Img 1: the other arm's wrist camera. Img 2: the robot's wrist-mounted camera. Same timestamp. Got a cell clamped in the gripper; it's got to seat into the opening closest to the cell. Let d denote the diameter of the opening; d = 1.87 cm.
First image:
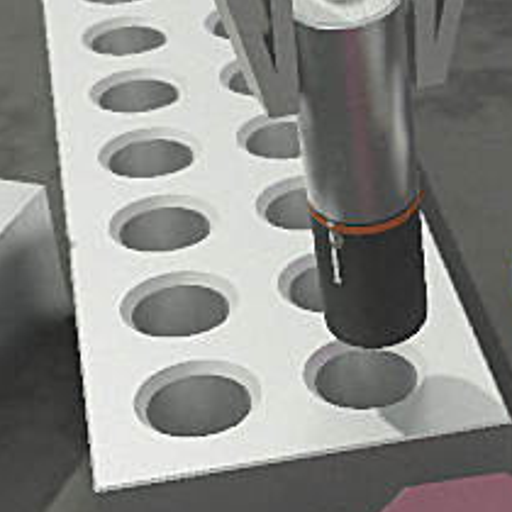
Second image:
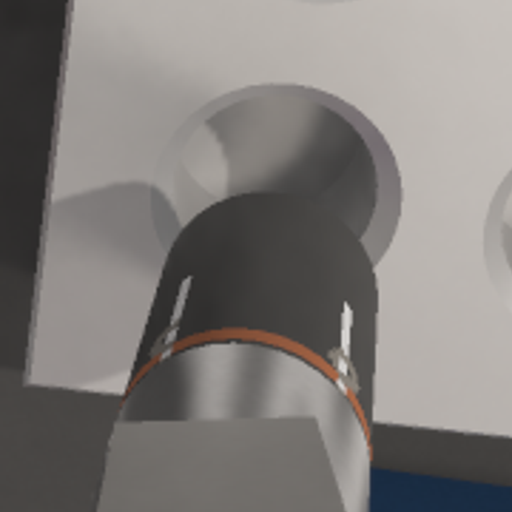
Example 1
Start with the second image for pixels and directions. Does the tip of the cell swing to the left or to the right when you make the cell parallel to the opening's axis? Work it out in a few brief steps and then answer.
Tip at (269, 292)
10 mm back along its center line: (260, 345)
If it were straight, that would be at (276, 354)
The difference has a component of 15.0 px to the left
At about 12.59 px/mm, that's 15.0 / 12.59 = 1.2 mm
Its back end leans asin(1.2 / 10) = 7° that way, so its tip points to the right
So: left
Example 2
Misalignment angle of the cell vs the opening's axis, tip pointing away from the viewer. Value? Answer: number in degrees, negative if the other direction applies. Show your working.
Tip at (269, 292)
10 mm back along its center line: (260, 345)
If it were straight, that would be at (276, 354)
The difference has a component of 10.0 px toward the viewer
At about 11.19 px/mm, that's 10.0 / 11.19 = 0.9 mm
Its back end leans asin(0.9 / 10) = 5° that way, so its tip points away from the viewer
So: 5
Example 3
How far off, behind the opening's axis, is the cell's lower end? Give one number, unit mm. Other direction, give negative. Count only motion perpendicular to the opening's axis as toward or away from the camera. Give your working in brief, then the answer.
The second image: tip at (269, 292), opening at (276, 199)
The first image: tip at (376, 313), opening at (365, 370)
Let g be the gap along the axis, d the offset away from the second image's camera, and s the offset to the right in the second image
s ≈ -1.5 mm
In the second image it looks 7.5 mm out along the axis: 0.45 g + 0.89 d + 0.01 s = 7.5
In the first image it looks 9.8 mm out along the axis: 0.8 g + 0.23 d + 0.55 s = 9.8
Solving: g = 12.7 mm, d = 2.0 mm
So: 2.0
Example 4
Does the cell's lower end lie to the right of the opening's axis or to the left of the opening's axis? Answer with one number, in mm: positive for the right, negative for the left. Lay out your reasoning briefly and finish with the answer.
Tip at (269, 292), opening at (276, 199)
Gap along the axis ≈ 12.7 mm
Pushed straight in, it lands at (261, 222)
Its miss has a component of 17.1 px to the left
Scale that way ≈ 11.05 px/mm
Offset = 17.1 / 11.05 = 1.5 mm
So: -1.5
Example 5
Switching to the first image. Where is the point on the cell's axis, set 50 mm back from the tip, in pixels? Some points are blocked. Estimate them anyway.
(350, 76)
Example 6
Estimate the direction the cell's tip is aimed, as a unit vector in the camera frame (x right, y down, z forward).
[0.04, 0.68, 0.73]
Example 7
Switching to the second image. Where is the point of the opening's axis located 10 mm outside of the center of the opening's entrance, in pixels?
(283, 252)
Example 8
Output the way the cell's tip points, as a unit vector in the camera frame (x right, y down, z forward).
[0.14, -0.20, 0.97]
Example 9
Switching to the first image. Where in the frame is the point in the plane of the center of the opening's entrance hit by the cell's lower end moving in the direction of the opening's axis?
(379, 371)
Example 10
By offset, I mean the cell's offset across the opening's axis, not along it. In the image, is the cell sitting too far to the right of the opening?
Yes
